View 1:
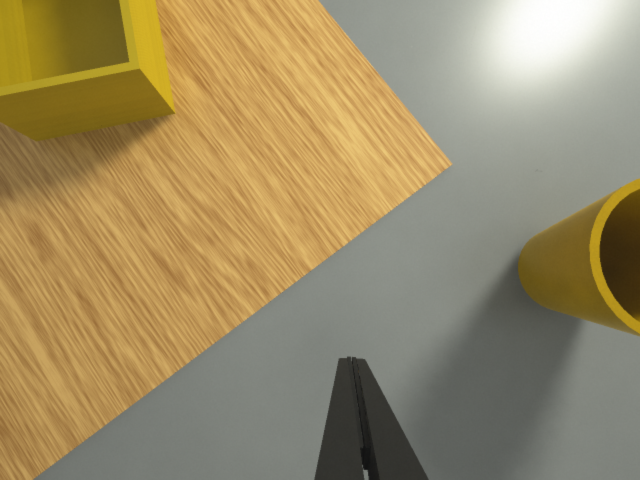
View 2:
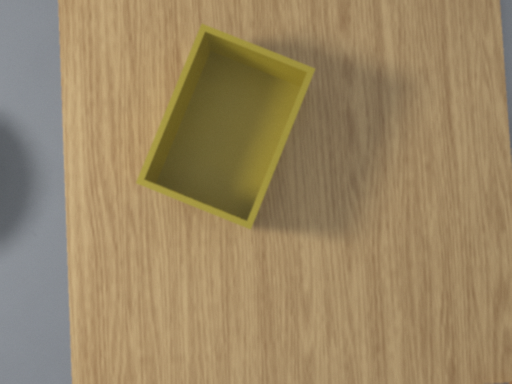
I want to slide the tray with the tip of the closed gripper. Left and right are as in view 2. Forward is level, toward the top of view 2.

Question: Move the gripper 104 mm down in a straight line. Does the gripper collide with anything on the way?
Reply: Yes.
